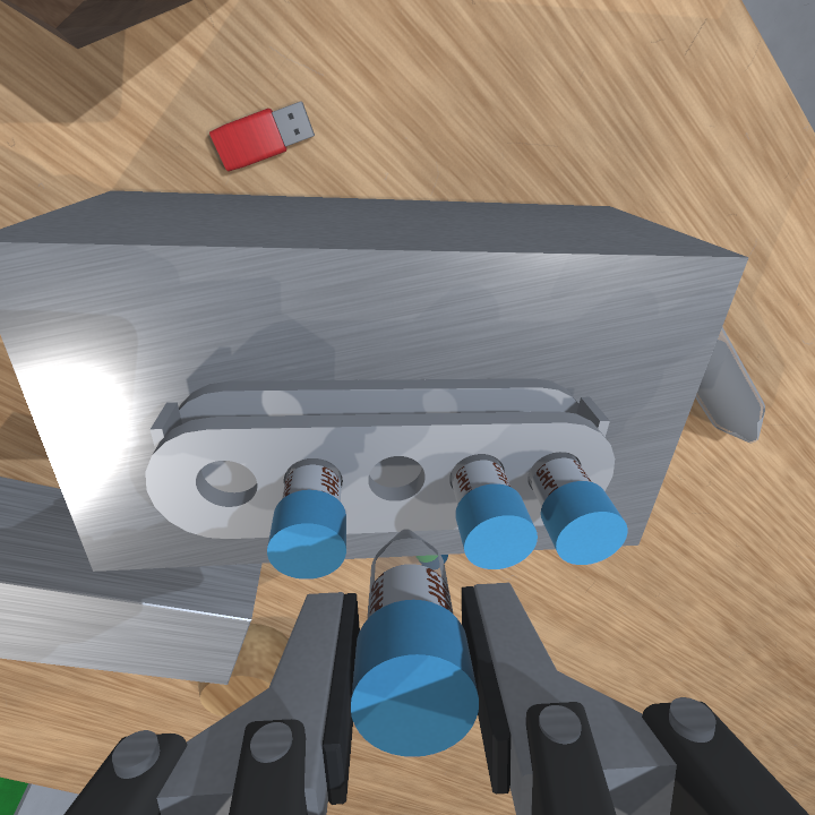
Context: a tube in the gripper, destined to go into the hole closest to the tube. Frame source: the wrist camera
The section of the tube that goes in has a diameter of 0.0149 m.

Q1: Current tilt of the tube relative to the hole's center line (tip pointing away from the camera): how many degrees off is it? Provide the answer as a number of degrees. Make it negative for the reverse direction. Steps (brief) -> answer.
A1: Tip at [406, 536]
30 mm back along its center line: [411, 629]
If it were straight, that would be at [423, 660]
The difference has a component of 27.5 px towards the camera
At about 3.55 px/mm, that's 27.5 / 3.55 = 7.7 mm
Its rear end leans asin(7.7 / 30) = 15° that way, so its tip points away from the camera
Final answer: 15

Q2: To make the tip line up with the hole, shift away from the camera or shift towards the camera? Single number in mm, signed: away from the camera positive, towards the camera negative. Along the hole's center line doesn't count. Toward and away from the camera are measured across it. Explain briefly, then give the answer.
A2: Tip at [406, 536], hole at [396, 479]
Gap along the axis ≈ 27.3 mm
Pushed straight in, it lands at [396, 463]
Its miss has a component of 15.4 px towards the camera
Scale that way ≈ 2.87 px/mm
Offset = 15.4 / 2.87 = 5.4 mm
Final answer: 5.4
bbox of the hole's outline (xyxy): [368, 456, 425, 501]
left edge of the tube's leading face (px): [398, 537]
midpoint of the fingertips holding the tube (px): [410, 611]
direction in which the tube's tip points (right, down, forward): [-0.03, -0.28, 0.96]
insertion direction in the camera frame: [-0.10, -0.51, 0.86]
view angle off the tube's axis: 30 degrees
